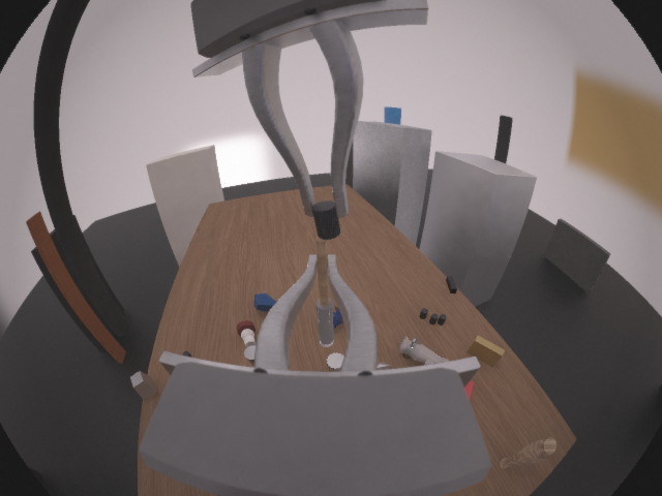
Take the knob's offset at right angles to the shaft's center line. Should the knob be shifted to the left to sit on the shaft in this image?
Yes
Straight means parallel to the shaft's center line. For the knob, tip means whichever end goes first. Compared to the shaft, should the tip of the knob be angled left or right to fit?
Left.
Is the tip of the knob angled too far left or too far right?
Too far right
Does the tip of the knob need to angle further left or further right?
Further left
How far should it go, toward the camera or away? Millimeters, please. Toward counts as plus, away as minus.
-3.4 mm
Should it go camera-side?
No.
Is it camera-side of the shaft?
Yes.
